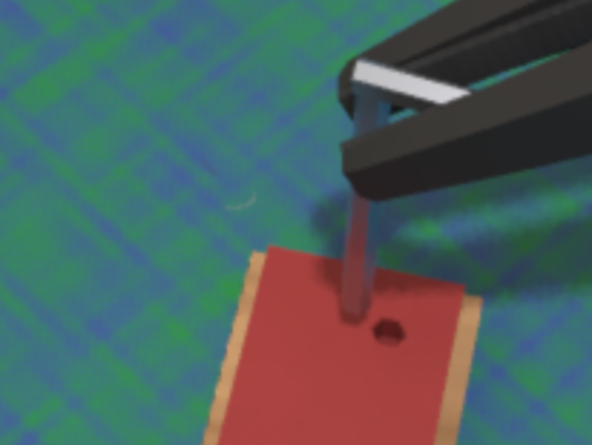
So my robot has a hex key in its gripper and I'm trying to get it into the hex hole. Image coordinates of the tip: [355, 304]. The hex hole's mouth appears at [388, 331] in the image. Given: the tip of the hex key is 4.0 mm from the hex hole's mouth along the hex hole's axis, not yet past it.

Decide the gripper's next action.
Swing the hex key's tail end 11 deg closer to the camera, pivoting on its tip. Twist it 7 deg counterclockwise, as seen from its tail end. Move the hex key 3.9 mm right and 0.6 mm closer to the camera. Then guide it straight in.
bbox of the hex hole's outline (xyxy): [373, 318, 404, 345]
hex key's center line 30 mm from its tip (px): [373, 93]
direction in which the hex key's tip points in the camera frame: [-0.13, 0.54, 0.83]
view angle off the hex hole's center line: 30 deg
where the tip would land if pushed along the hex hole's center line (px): [354, 323]
